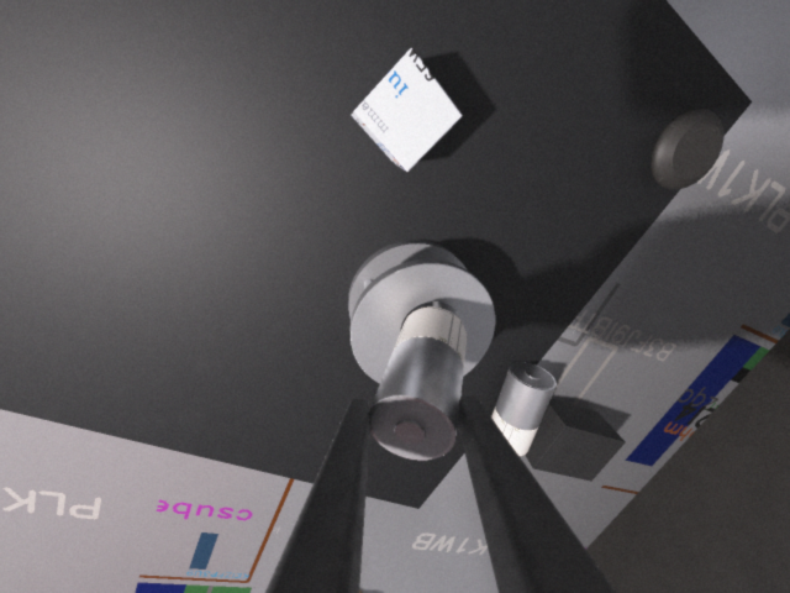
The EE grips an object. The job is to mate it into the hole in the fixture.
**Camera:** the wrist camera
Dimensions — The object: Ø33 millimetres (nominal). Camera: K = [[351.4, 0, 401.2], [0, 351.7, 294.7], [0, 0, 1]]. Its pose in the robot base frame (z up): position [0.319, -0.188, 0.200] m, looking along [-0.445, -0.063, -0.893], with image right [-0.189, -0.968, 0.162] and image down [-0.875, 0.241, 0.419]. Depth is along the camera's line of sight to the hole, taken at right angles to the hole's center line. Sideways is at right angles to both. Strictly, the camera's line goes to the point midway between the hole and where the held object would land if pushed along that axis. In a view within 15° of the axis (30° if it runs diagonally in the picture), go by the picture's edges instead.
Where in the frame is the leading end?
x=434, y=334

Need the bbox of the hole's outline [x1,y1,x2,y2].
[400, 301, 461, 355]

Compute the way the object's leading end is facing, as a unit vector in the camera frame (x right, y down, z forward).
[0.22, -0.48, 0.85]

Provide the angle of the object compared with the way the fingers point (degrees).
18°

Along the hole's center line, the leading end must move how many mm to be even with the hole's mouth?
9 mm

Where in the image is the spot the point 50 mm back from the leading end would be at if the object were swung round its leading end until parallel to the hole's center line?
x=466, y=402

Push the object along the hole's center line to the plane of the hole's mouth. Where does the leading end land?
x=430, y=325

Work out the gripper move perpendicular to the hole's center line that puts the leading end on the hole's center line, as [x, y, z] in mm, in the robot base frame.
[-2.5, -0.1, 0.0]

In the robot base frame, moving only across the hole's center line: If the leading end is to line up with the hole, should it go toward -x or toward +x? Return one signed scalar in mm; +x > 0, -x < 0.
-3

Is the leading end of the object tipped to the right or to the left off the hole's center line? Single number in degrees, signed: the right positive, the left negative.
22

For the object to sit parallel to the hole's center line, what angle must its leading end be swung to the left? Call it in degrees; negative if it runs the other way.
22

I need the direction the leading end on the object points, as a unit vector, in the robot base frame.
[0.00, -0.38, -0.92]

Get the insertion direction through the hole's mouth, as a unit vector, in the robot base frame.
[0.00, 0.00, -1.00]

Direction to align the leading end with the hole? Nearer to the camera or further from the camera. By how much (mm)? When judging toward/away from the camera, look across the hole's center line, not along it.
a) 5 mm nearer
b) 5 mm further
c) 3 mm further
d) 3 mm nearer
c

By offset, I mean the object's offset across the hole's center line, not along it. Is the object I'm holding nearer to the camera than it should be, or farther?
It's nearer than it should be.

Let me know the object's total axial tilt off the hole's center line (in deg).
23°
